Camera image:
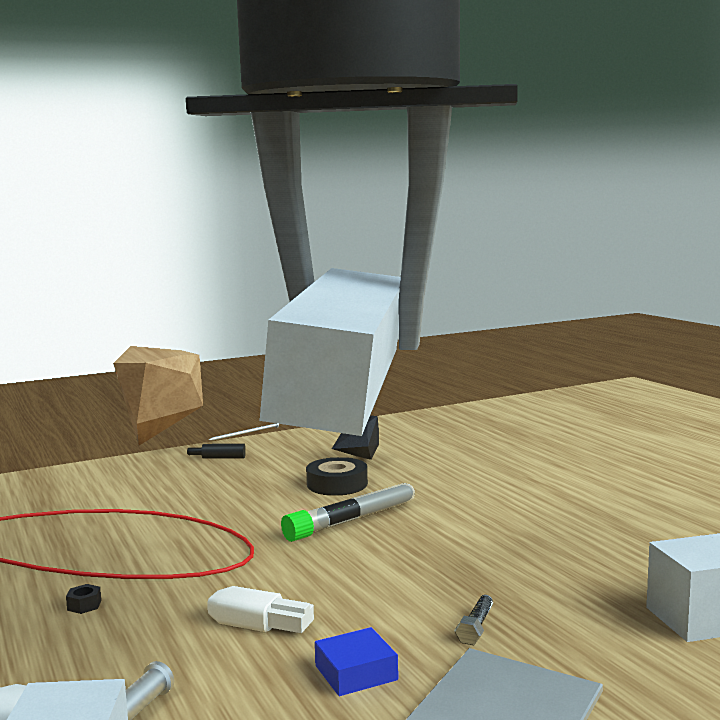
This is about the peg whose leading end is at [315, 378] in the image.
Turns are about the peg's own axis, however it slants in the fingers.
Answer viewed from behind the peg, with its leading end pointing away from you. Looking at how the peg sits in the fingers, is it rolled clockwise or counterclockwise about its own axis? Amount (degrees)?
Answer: counterclockwise, 8.0°
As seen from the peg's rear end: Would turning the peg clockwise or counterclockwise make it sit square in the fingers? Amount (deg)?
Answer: clockwise, 8.0°
